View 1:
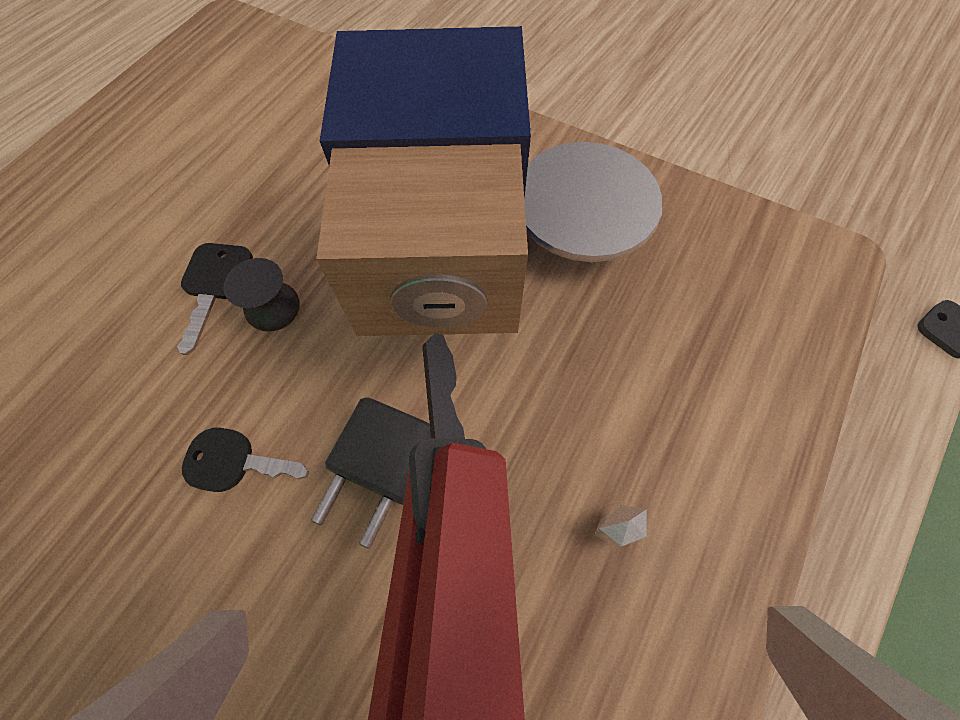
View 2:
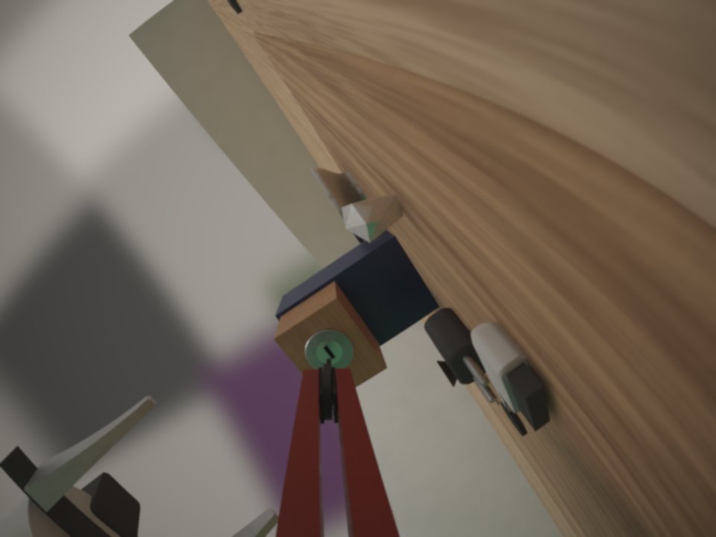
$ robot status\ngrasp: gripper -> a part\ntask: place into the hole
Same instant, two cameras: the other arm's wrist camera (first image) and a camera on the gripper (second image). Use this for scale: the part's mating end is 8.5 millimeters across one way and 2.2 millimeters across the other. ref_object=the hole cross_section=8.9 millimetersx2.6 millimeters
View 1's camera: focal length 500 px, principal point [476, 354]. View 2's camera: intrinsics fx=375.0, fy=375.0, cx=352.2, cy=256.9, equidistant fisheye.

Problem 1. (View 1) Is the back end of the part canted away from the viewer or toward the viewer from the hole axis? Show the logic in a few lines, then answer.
Tip at [437, 335]
20 mm back along its center line: [444, 406]
If it were straight, that would be at [435, 406]
The difference has a component of 0.8 px away from the viewer
At about 1.26 px/mm, that's 0.8 / 1.26 = 0.6 mm
Its back end leans asin(0.6 / 20) = 2° that way, so its tip points toward the viewer
So: Away
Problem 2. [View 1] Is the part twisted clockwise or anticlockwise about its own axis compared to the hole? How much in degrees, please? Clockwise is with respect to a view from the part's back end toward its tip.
33° clockwise
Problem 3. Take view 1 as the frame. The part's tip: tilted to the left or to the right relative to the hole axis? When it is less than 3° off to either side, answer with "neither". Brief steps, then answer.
Tip at [437, 335]
20 mm back along its center line: [444, 406]
If it were straight, that would be at [435, 406]
The difference has a component of 9.0 px to the right
At about 3.93 px/mm, that's 9.0 / 3.93 = 2.3 mm
Its back end leans asin(2.3 / 20) = 7° that way, so its tip points to the left
So: Left
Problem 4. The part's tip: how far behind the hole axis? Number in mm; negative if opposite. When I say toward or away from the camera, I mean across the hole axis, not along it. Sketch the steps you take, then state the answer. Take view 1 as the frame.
View 1: tip at [437, 335], hole at [439, 306]
View 2: tip at [329, 360], hole at [329, 352]
Let g be the gap along the axis, d the offset away from view 1's camera, and s the offset to the right in view 1
s ≈ -0.4 mm
In view 1 it looks 7.9 mm out along the axis: 0.87 g + 0.5 d = 7.9
In view 2 it looks -0.3 mm across the axis (right is positive): 0.89 d - 0.46 s = -0.3
Solving: g = 9.4 mm, d = -0.5 mm
So: -0.5
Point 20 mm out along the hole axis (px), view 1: [437, 372]
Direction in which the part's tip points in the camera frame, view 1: [-0.13, -0.92, 0.37]
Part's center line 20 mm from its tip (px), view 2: [328, 374]
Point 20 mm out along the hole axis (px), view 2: [330, 369]
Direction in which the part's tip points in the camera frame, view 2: [-0.05, -0.07, 1.00]
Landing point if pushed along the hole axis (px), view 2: [328, 353]
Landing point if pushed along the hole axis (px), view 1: [437, 305]
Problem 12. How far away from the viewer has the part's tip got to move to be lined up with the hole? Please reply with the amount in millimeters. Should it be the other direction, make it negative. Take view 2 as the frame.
-0.6
